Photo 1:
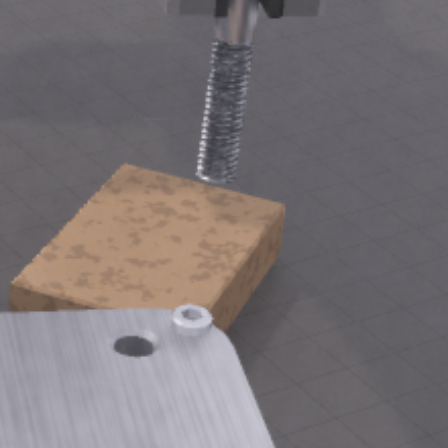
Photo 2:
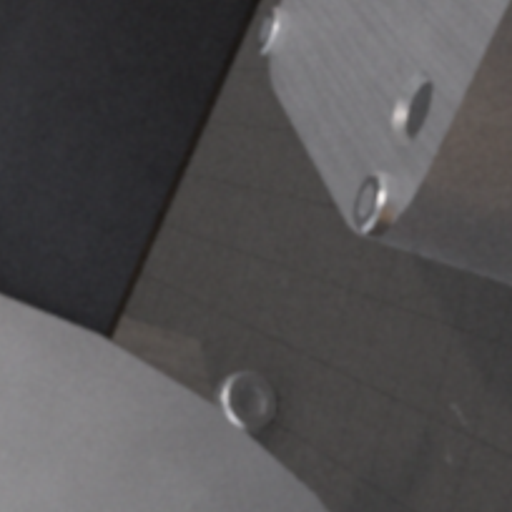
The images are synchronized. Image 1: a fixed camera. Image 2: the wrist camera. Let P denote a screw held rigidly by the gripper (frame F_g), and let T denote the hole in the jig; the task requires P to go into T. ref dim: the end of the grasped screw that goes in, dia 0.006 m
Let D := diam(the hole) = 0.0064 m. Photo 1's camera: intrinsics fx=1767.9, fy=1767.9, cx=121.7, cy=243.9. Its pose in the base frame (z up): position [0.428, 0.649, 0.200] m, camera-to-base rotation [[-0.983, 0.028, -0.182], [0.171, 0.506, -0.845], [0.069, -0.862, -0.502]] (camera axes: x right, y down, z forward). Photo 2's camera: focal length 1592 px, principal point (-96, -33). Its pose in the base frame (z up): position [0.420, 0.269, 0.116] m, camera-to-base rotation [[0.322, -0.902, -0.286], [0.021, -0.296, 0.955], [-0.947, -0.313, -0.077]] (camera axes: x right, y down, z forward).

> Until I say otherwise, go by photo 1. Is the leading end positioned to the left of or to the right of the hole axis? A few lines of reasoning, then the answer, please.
Leading end at (215, 177), hole at (134, 341)
Gap along the axis ≈ 28.4 mm
Pushed straight in, it lands at (198, 335)
Its miss has a component of 63.3 px to the right
Scale that way ≈ 6.39 px/mm
Offset = 63.3 / 6.39 = 9.9 mm
Final answer: Right
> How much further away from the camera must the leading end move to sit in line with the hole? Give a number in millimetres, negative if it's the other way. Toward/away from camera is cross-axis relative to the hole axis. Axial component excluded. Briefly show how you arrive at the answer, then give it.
Photo 1: leading end at (215, 177), hole at (134, 341)
Photo 2: leading end at (122, 116), hole at (412, 107)
Let g be the gap along the axis, d the offset away from photo 1's camera, and s the offset to the right in photo 1
s ≈ 9.9 mm
In photo 1 it looks 25.6 mm out along the axis: 0.84 g + 0.55 d - 0.01 s = 25.6
In photo 2 it looks 26.9 mm out along the axis: 0.92 g - 0.33 d + 0.19 s = 26.9
Solving: g = 28.4 mm, d = 3.4 mm
Final answer: -3.4
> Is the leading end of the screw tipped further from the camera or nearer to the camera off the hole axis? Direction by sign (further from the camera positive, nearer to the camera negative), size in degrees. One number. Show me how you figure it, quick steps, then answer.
Leading end at (215, 177)
20 mm back along its center line: (232, 48)
If it were straight, that would be at (228, 54)
The difference has a component of 8.0 px further from the camera
At about 2.8 px/mm, that's 8.0 / 2.8 = 2.9 mm
Its back end leans asin(2.9 / 20) = 8° that way, so its leading end points nearer to the camera
Final answer: -8
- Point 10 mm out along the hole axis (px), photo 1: (139, 287)
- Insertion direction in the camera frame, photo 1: [-0.07, 0.86, 0.50]
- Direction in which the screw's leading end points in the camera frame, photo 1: [-0.10, 0.92, 0.37]
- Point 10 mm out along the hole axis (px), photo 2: (323, 78)
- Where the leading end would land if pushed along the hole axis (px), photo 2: (373, 198)
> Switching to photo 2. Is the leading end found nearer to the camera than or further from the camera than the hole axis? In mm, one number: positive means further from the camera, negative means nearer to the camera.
2.2
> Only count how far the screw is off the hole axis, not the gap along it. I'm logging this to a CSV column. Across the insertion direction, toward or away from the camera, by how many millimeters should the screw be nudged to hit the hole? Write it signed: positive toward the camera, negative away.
2.2
